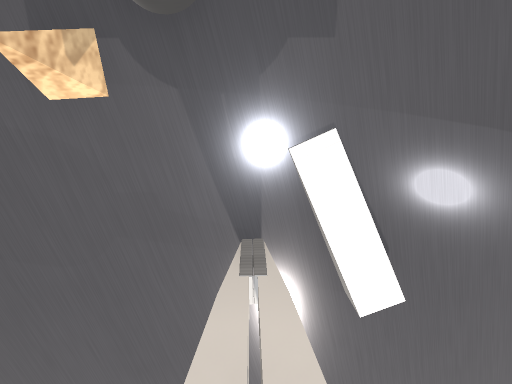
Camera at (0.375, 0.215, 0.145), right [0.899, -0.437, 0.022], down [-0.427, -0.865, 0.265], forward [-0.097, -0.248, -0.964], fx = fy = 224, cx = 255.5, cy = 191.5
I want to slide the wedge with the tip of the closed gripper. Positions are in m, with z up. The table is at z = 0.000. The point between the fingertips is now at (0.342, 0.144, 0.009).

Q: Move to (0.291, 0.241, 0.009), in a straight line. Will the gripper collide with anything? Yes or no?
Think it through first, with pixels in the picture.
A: Path of the gripper's tip: (252, 250) to (106, 154)
Height above the table: 0.009 m to 0.009 m
Nothing is in the way.
Answer: No
